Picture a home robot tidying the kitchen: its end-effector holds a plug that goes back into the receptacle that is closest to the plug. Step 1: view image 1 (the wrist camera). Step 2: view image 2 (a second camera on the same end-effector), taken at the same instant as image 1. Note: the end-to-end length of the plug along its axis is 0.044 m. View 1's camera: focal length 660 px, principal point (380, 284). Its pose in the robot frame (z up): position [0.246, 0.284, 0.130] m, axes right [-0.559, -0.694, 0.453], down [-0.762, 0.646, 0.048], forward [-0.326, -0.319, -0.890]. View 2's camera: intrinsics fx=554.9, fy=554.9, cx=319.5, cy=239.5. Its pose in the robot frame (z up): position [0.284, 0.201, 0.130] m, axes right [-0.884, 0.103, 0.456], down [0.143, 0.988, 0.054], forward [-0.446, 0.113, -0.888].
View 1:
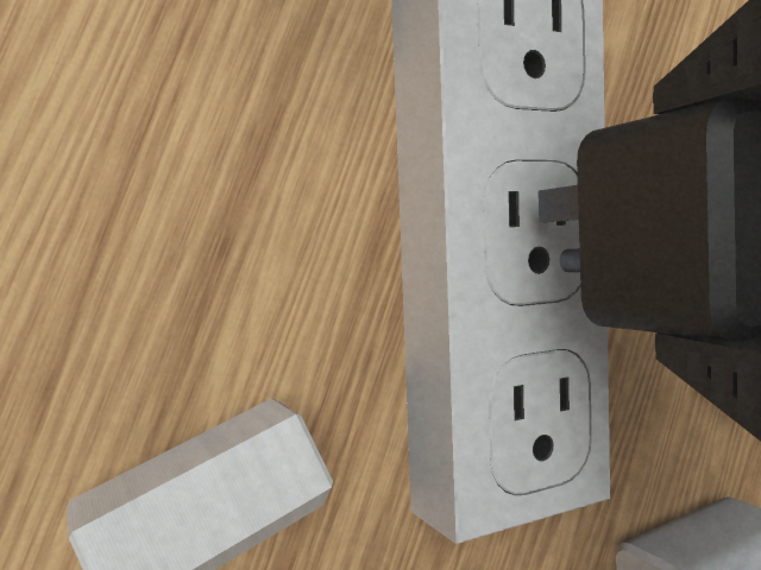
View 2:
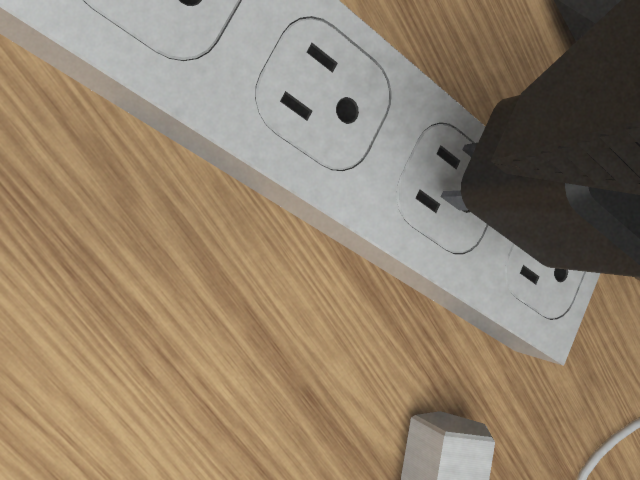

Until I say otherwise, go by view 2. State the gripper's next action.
It's lined up and straight, so guide it straight in.
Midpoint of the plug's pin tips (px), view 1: (565, 231)
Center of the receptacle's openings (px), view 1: (538, 232)
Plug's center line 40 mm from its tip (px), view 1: (755, 220)
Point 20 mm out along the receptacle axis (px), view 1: (609, 230)
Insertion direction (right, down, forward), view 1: [-0.45, -0.05, 0.89]
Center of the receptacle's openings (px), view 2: (452, 189)
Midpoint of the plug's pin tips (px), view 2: (475, 188)
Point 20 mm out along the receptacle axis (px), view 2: (512, 187)
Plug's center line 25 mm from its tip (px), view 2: (561, 183)
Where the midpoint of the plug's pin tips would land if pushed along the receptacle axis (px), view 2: (452, 189)
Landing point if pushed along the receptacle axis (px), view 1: (538, 232)
